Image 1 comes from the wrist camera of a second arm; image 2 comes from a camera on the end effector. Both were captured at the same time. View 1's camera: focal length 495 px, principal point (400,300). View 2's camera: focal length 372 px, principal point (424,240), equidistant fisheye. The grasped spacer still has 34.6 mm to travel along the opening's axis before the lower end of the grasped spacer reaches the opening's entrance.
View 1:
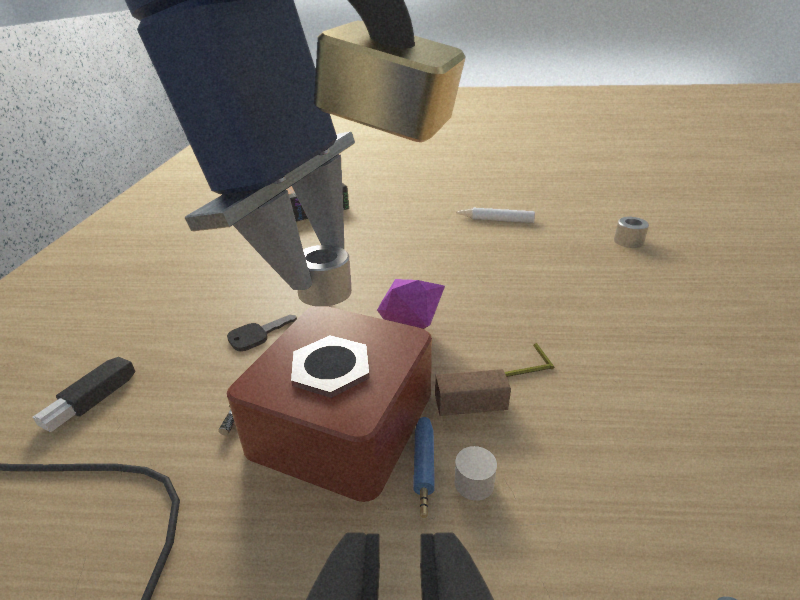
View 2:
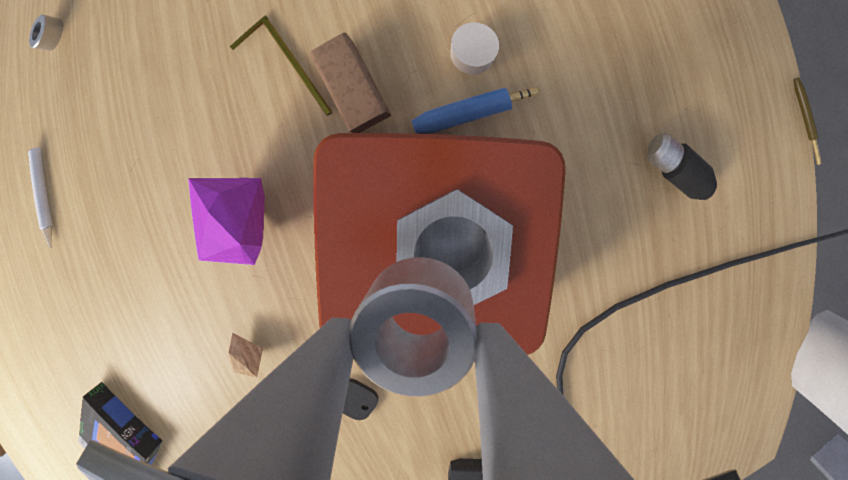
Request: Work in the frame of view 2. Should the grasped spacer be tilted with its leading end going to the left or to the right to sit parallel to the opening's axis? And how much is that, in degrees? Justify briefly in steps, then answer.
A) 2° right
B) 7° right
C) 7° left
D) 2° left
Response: Leading end at (420,308)
10 mm back along its center line: (416,326)
If it were straight, that would be at (417,326)
The difference has a component of 1.5 px to the left
At about 4.73 px/mm, that's 1.5 / 4.73 = 0.3 mm
Its back end leans asin(0.3 / 10) = 2° that way, so its leading end points to the right
So: D
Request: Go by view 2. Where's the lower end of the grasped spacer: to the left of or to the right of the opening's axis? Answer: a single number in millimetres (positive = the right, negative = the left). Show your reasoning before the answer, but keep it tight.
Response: Leading end at (420,308), opening at (453,255)
Gap along the axis ≈ 34.6 mm
Pushed straight in, it lands at (426,266)
Its miss has a component of 27.6 px to the left
Scale that way ≈ 3.1 px/mm
Offset = 27.6 / 3.1 = 8.9 mm
So: -8.9
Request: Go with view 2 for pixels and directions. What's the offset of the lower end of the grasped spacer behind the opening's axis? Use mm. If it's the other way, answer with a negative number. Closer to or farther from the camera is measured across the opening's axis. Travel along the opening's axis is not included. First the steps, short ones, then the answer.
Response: View 2: leading end at (420,308), opening at (453,255)
View 1: leading end at (325,292), opening at (330,361)
Let g be the gap along the axis, d the offset away from view 2's camera, and s the offset to the right in view 2
s ≈ -8.9 mm
In view 2 it looks 11.4 mm out along the axis: 0.26 g + 0.95 d + 0.14 s = 11.4
In view 1 it looks 32.5 mm out along the axis: 0.77 g + 0.35 d - 0.54 s = 32.5
Solving: g = 34.2 mm, d = 4.0 mm
So: 4.0
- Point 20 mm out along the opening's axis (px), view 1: (326,329)
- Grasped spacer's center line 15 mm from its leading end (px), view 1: (322,263)
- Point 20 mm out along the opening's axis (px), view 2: (456,275)
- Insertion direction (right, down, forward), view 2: [0.04, -0.22, 0.97]
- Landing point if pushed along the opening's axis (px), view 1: (332,349)
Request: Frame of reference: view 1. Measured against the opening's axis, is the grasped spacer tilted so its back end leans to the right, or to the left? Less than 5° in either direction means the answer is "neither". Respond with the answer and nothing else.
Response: neither
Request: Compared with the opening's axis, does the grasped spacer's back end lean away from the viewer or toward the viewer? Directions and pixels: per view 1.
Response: Away
